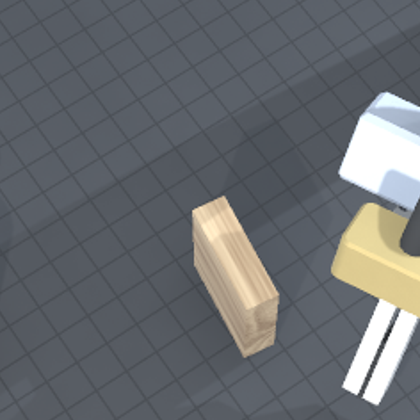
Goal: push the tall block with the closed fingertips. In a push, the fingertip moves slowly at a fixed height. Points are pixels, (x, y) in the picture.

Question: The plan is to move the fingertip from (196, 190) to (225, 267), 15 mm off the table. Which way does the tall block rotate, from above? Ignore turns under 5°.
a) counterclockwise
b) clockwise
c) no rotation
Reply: c
